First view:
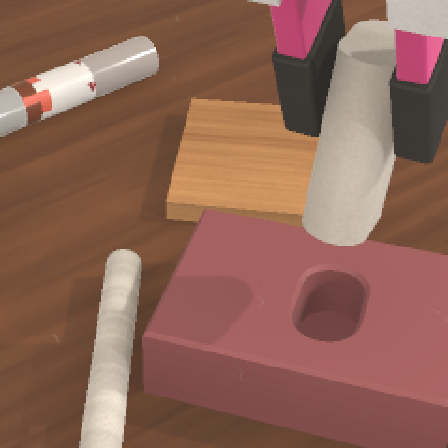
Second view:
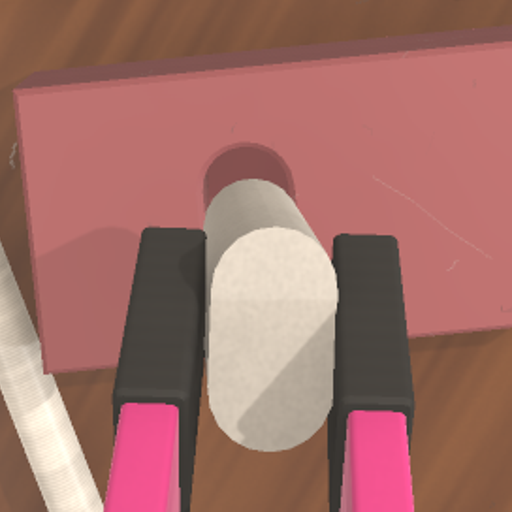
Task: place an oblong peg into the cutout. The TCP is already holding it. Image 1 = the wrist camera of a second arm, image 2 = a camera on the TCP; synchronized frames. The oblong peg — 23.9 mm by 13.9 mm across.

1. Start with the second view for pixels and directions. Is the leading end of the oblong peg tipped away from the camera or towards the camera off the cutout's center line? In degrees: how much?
away, 8 deg
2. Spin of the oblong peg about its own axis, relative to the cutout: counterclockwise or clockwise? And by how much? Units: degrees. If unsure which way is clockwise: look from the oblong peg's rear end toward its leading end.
clockwise, 8 deg
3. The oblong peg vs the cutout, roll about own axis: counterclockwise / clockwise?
clockwise
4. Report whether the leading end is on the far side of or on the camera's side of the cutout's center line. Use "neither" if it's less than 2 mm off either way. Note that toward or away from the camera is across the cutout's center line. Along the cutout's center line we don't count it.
neither
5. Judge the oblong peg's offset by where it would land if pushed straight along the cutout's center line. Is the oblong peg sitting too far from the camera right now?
No
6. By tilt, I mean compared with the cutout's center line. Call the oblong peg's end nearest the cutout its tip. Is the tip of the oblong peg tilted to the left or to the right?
The tip is tilted to the left.
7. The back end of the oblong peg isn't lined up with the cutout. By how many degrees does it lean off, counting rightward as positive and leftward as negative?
+4°
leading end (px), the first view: (342, 216)
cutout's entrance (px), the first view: (329, 301)
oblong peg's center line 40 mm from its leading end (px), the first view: (380, 45)
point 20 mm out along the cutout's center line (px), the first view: (335, 230)
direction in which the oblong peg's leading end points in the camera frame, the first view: [-0.09, 0.89, 0.46]
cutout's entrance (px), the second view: (248, 220)
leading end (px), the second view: (250, 262)
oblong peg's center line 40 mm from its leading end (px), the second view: (272, 336)
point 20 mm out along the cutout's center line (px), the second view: (245, 262)
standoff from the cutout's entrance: 23.4 mm
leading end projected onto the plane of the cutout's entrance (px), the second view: (254, 214)
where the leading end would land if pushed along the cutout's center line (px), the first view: (334, 299)
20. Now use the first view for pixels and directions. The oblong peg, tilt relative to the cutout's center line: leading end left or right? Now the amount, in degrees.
left, 6 deg
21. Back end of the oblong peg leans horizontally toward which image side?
Right
